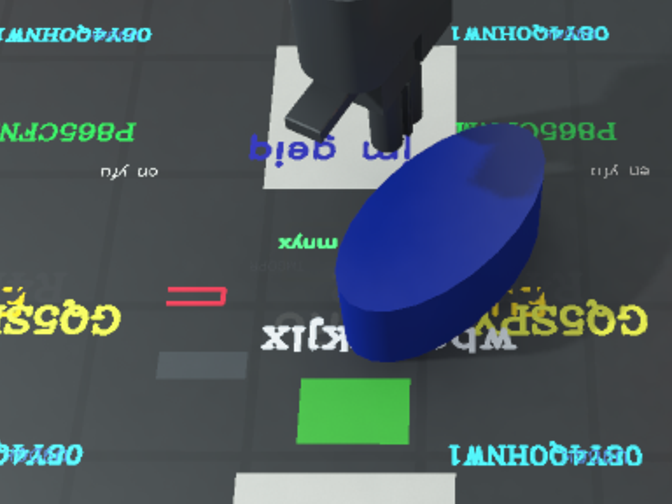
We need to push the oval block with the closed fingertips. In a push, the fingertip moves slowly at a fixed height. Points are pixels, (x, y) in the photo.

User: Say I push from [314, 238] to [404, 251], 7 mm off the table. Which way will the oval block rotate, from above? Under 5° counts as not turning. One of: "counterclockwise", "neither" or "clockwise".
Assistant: neither
